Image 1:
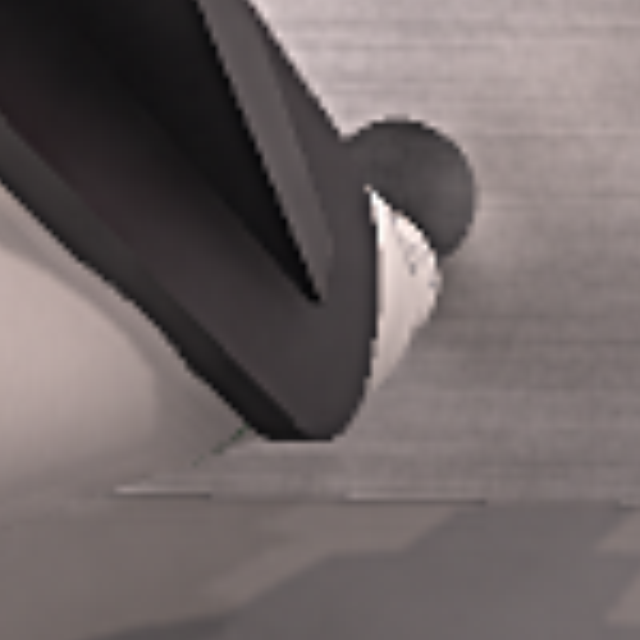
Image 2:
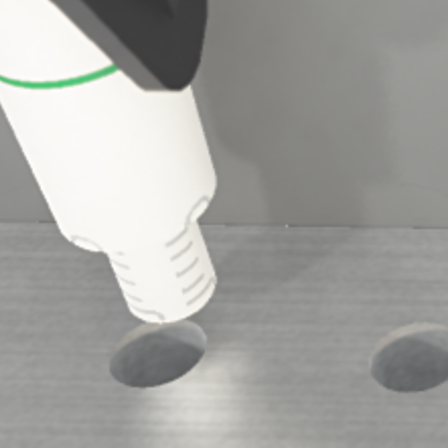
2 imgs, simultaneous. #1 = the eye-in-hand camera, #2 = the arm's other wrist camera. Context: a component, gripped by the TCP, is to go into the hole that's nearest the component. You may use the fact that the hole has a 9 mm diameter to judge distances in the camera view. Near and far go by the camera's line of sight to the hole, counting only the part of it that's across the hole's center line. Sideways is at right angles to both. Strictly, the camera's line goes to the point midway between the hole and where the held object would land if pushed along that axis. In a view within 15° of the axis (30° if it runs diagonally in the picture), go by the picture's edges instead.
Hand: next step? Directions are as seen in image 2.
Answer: Swing the component's rear end 2.8° to the right and 2.5° further from the camera, pivoting on its tip. Shift the component 2.8 mm to the left and 3.6 mm nearer to the camera. Then guide it straight in.
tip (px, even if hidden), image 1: [367, 278]
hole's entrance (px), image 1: [400, 195]
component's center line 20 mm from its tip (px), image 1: [234, 296]
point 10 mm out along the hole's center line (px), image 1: [337, 209]
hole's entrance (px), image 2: [157, 352]
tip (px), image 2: [172, 291]
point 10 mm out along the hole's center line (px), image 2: [134, 275]
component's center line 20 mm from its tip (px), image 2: [116, 139]
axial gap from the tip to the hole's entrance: 3.6 mm
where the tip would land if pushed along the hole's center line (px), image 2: [180, 318]
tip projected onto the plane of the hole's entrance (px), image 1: [389, 272]

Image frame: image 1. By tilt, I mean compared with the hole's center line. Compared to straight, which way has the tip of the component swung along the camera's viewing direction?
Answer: Away from the camera

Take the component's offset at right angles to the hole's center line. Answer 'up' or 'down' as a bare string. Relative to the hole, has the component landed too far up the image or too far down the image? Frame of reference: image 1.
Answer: down

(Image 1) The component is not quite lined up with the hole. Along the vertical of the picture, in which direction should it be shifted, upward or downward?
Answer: Upward
